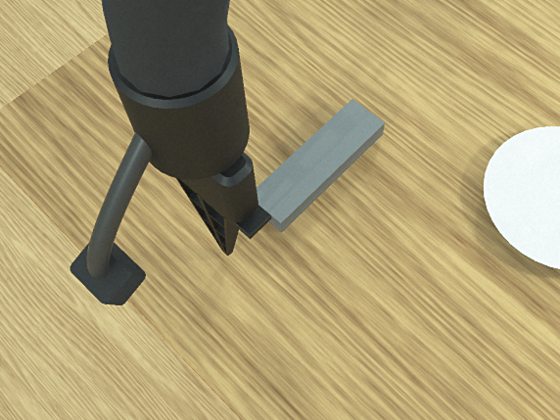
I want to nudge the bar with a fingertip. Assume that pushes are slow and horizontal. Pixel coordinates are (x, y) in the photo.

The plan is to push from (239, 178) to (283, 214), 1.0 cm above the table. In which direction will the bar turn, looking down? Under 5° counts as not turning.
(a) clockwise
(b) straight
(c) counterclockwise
c
